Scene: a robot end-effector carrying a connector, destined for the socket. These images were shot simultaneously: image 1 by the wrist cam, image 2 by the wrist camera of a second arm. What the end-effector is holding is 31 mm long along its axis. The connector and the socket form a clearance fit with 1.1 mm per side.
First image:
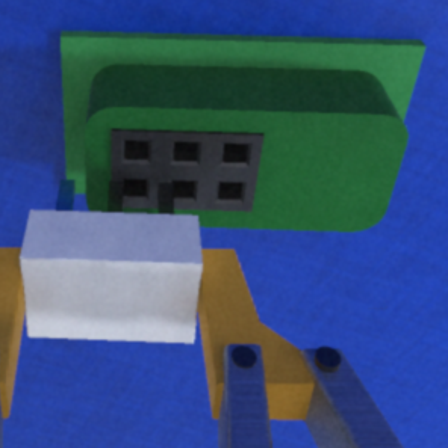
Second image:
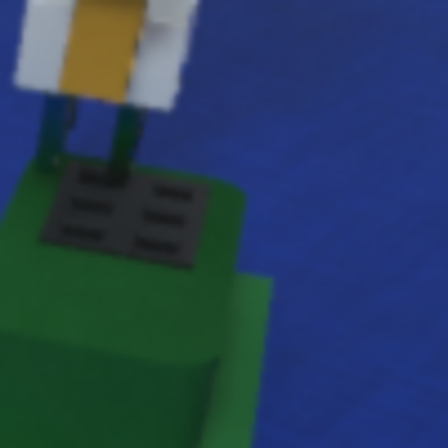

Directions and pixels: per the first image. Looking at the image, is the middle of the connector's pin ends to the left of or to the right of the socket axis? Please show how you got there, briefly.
Leading end at [116, 204], socket at [184, 172]
Gap along the axis ≈ 2.7 mm
Pushed straight in, it lands at [116, 197]
Its miss has a component of 67.5 px to the left
Scale that way ≈ 3.99 px/mm
Offset = 67.5 / 3.99 = 16.9 mm
Answer: left
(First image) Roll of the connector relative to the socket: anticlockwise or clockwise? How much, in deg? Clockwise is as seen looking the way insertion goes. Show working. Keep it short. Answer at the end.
Across its leading end, its midline runs from [61, 202] to [171, 206]
Matched to the socket, that would run from [61, 202] to [171, 206]
So it's rolled about 0°
Answer: 0 degrees
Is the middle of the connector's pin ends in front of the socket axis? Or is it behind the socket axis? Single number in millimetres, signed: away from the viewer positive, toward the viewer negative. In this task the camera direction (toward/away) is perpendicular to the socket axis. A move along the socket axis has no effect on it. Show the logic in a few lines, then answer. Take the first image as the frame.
The first image: leading end at [116, 204], socket at [184, 172]
The second image: leading end at [89, 152], socket at [127, 209]
Let g be the gap along the axis, d the offset away from the first image's camera, and s the offset to the right in the first image
s ≈ -16.9 mm
In the first image it looks 6.9 mm out along the axis: 0.63 g + 0.77 d + 0.06 s = 6.9
In the second image it looks 8.8 mm out along the axis: 0.93 g - 0.38 s = 8.8
Solving: g = 2.6 mm, d = 8.2 mm
Answer: 8.2
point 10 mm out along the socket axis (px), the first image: [186, 199]
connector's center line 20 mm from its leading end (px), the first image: [112, 264]
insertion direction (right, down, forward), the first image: [0.04, -0.54, 0.84]
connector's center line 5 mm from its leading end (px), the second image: [94, 125]
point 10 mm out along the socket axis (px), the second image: [138, 154]
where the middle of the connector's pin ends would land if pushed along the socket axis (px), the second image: [86, 166]
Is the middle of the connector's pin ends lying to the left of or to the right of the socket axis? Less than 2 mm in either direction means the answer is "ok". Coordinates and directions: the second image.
left
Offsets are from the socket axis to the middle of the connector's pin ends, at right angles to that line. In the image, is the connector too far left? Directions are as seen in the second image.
Yes
